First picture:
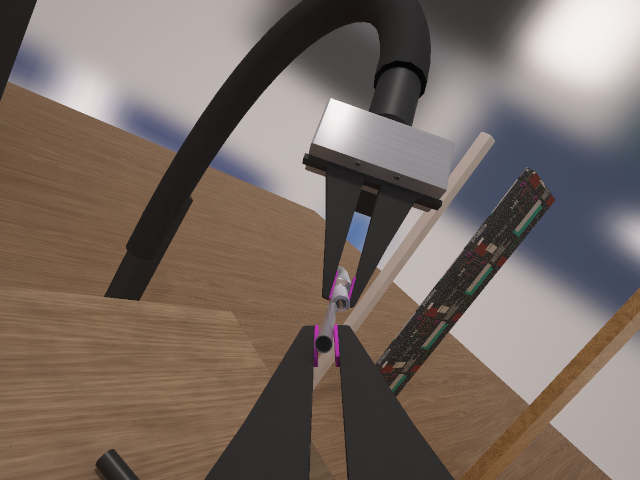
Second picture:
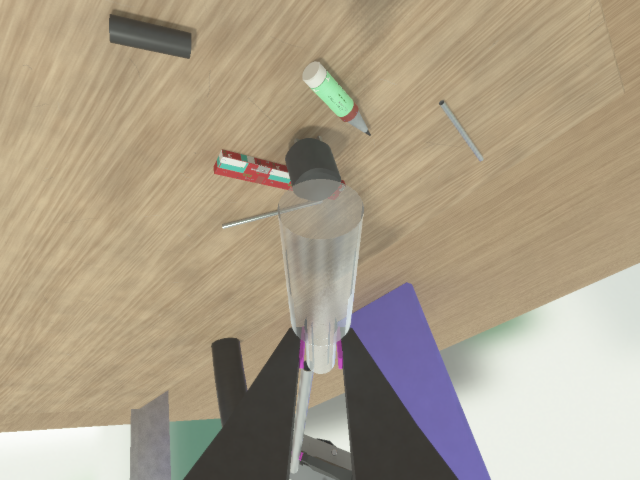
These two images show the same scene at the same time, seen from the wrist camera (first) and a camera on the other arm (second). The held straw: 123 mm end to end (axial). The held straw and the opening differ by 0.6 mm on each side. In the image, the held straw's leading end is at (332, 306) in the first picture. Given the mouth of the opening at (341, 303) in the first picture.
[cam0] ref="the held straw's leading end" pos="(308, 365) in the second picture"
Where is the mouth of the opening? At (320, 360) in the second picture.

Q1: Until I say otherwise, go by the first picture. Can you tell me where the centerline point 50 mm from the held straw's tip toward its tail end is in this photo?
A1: (330, 316)
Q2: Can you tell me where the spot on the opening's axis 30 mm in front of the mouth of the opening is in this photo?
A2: (343, 317)
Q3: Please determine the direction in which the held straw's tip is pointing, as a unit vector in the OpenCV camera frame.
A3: [0.07, 0.05, 1.00]
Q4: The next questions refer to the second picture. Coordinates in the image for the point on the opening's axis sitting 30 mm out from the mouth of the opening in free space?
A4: (320, 386)
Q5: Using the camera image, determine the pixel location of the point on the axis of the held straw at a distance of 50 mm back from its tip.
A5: (300, 417)
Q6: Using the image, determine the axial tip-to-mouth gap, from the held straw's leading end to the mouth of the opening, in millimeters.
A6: 9 mm
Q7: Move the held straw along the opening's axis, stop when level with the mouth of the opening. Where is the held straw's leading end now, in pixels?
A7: (307, 357)
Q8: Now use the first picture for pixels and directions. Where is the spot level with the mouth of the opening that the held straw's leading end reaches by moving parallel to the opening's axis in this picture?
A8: (332, 303)
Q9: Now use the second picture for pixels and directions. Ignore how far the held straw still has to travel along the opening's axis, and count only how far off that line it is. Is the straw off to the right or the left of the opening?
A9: It's off to the left.
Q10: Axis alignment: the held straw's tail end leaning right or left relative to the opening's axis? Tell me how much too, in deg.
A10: left, 6 degrees
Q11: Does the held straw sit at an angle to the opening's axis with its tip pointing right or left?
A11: right
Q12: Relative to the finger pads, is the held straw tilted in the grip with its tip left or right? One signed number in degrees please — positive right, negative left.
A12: 2
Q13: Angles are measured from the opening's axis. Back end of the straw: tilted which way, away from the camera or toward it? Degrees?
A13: Toward the camera, 8°
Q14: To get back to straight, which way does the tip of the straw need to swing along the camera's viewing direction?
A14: Toward the camera
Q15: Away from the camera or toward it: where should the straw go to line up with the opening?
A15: Toward it
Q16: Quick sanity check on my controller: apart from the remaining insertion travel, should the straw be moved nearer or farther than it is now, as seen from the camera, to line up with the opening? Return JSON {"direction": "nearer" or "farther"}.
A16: {"direction": "nearer"}
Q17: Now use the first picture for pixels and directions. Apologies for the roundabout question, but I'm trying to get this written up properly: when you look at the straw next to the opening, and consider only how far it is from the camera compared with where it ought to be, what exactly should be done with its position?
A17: Move it farther from the camera
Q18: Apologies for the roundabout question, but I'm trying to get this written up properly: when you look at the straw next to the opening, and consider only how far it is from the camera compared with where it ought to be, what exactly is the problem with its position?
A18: It's too close to the camera
